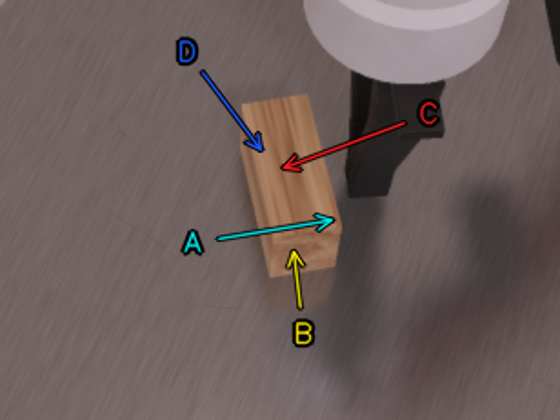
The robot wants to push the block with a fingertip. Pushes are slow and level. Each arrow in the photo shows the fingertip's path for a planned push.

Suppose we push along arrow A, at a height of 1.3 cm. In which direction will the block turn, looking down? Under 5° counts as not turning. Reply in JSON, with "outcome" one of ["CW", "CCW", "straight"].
{"outcome": "CCW"}
